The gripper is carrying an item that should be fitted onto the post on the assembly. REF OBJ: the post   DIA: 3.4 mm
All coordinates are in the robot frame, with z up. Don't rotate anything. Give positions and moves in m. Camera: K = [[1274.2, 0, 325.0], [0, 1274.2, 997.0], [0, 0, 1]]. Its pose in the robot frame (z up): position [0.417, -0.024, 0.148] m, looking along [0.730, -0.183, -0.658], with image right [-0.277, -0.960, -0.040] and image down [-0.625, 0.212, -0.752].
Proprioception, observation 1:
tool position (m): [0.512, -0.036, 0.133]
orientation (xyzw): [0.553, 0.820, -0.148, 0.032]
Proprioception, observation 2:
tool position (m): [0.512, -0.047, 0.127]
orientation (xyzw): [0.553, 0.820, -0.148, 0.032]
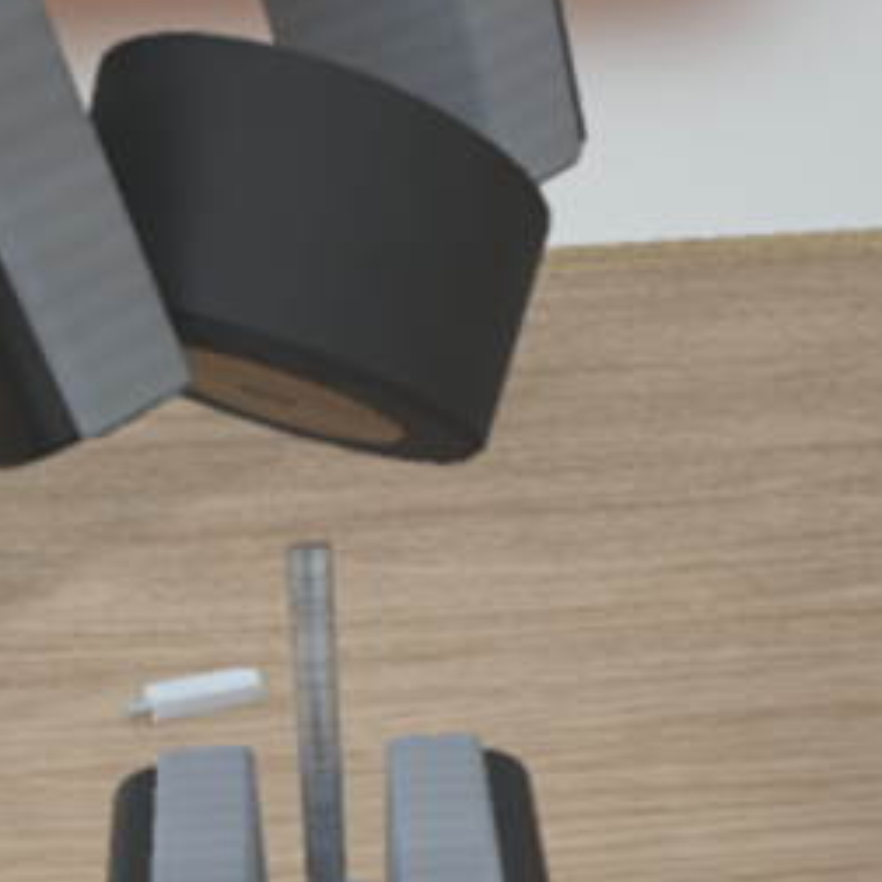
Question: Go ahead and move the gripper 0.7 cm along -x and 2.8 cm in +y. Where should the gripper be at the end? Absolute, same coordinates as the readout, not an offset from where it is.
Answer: [0.505, -0.019, 0.127]
